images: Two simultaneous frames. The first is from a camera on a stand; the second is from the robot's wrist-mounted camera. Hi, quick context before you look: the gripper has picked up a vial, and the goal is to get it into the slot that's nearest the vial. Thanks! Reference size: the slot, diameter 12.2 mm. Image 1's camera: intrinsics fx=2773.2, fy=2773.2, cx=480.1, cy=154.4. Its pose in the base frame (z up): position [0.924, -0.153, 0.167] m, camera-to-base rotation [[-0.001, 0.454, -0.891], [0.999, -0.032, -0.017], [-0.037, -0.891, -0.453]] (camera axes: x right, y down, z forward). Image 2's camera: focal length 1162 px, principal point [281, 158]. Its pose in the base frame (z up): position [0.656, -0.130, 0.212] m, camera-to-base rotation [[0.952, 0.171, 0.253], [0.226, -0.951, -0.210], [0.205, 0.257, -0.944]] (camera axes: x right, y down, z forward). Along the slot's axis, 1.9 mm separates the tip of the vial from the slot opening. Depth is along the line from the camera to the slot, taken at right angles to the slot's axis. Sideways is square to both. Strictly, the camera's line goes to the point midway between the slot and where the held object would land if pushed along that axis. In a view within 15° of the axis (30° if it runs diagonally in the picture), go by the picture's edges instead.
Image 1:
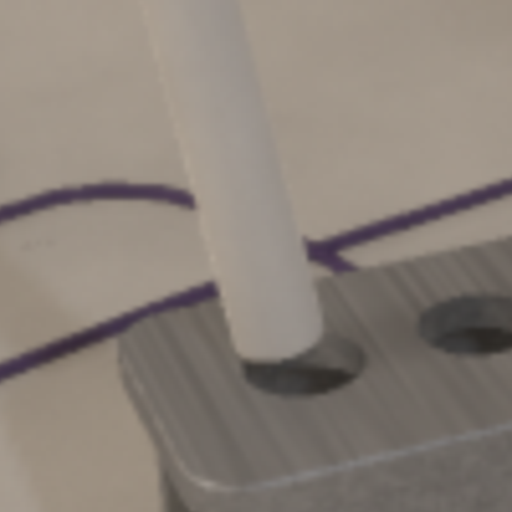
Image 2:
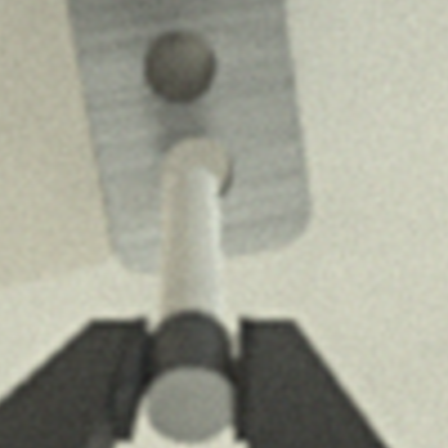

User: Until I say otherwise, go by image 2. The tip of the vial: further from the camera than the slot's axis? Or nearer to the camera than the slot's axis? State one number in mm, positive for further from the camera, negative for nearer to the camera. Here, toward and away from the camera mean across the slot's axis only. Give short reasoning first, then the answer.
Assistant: Image 2: tip at [190, 187], slot at [197, 173]
Image 1: tip at [281, 342], slot at [303, 363]
Let g be the gap along the axis, d the offset away from image 2's camera, and s the offset to the right in image 2
s ≈ -2.1 mm
In image 2 it looks 1.6 mm out along the axis: 0.3 g + 0.95 d + 0.02 s = 1.6
In image 1 it looks 2.3 mm out along the axis: 0.86 g - 0.27 d - 0.44 s = 2.3
Solving: g = 1.9 mm, d = 1.1 mm
=> 1.1
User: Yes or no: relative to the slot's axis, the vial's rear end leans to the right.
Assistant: no
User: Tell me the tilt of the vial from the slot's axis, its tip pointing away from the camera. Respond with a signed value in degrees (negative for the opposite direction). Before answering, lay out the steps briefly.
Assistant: Tip at [190, 187]
50 mm back along its center line: [190, 355]
If it were straight, that would be at [242, 300]
The difference has a component of 29.8 px further from the camera
At about 7.3 px/mm, that's 29.8 / 7.3 = 4.1 mm
Its rear end leans asin(4.1 / 50) = 5° that way, so its tip points nearer to the camera
=> -5
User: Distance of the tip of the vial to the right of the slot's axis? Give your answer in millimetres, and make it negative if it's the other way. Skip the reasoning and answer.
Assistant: -2.1
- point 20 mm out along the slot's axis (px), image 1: [290, 182]
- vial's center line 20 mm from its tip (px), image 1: [231, 155]
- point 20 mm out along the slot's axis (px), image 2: [215, 208]
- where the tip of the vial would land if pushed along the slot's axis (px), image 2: [188, 184]
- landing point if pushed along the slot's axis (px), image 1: [282, 359]
